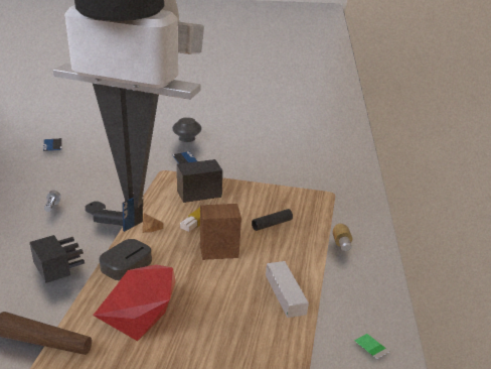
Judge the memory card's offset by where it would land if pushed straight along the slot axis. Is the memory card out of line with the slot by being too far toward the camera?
No
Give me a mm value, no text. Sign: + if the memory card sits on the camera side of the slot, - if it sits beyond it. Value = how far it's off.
-6.0
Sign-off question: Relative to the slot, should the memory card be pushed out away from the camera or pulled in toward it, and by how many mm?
In toward the camera, 6.0 mm
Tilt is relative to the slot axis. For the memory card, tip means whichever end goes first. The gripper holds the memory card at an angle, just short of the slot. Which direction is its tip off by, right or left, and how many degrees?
Left, 3 degrees
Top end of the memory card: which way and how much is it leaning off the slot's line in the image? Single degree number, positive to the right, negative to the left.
3°
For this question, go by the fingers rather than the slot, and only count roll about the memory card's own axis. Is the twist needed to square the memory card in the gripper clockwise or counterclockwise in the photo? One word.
counterclockwise
